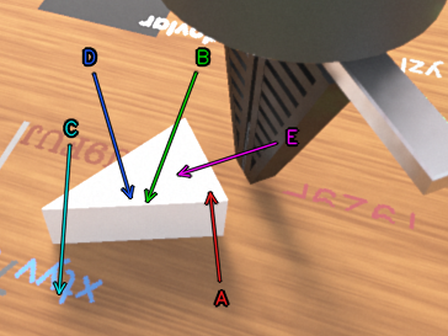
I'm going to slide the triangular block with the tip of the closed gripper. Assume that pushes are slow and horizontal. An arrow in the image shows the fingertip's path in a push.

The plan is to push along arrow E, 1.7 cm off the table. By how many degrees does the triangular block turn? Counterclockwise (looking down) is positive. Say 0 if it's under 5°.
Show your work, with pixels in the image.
The push goes from (276, 143) to (179, 174).
In the image, it goes mostly left.
The center of mass is at (154, 192). Projected to the push's height, it's at (153, 182).
The push's line passes through the center of mass.
Pushing left, through the center of mass, slides it with almost no turn.
Answer: 0
